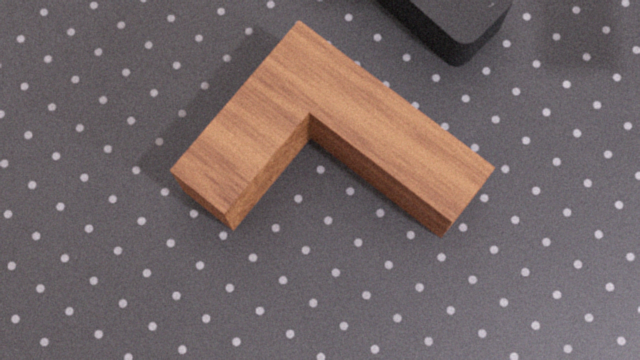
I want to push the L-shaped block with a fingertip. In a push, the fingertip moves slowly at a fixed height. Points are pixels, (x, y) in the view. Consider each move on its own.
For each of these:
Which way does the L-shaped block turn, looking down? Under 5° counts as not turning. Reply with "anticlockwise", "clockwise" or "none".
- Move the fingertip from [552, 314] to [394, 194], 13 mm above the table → none
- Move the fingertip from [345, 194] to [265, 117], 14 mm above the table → clockwise
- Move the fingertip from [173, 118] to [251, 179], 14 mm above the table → anticlockwise
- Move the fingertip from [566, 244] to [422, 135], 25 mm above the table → anticlockwise
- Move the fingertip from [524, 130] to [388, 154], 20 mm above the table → clockwise
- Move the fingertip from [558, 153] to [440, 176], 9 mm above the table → clockwise
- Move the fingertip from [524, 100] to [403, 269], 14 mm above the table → clockwise
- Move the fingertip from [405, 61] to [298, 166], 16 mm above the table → none
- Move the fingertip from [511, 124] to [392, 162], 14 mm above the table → clockwise
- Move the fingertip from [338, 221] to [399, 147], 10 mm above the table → anticlockwise
